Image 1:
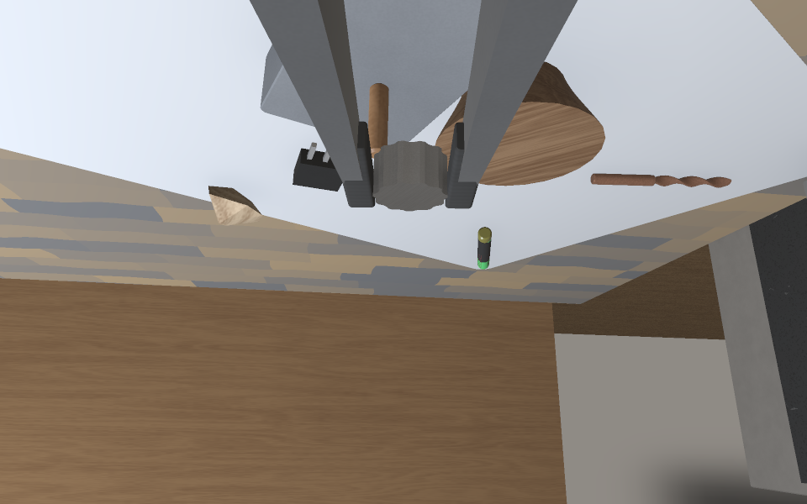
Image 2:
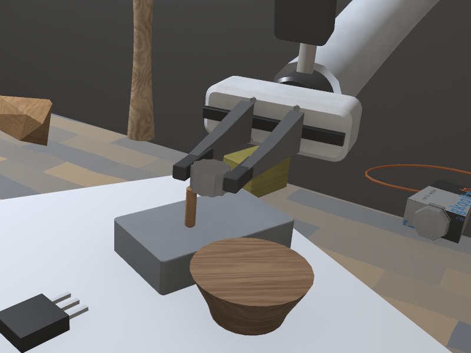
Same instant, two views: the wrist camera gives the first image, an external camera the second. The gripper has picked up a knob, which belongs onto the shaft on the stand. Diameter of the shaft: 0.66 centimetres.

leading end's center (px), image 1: (410, 158)
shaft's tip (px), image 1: (377, 155)
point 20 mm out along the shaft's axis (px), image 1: (375, 212)
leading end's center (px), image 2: (209, 188)
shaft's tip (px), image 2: (191, 187)
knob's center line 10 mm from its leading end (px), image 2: (210, 172)
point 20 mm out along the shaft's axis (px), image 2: (193, 156)
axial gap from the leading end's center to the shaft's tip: 1.5 mm
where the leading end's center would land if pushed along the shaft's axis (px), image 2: (209, 190)
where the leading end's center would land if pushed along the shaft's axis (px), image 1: (410, 154)
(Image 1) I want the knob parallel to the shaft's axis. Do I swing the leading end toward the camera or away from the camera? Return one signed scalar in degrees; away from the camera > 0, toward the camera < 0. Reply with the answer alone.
+1
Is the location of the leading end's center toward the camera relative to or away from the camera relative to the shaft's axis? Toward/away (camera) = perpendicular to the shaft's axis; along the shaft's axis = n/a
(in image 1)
toward
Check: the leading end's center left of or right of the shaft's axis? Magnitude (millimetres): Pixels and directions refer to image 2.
10.5 mm right
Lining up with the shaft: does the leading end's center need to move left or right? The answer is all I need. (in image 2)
left
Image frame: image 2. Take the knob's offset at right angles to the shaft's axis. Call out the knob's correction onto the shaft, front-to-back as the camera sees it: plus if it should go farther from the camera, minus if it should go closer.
+3.3 mm
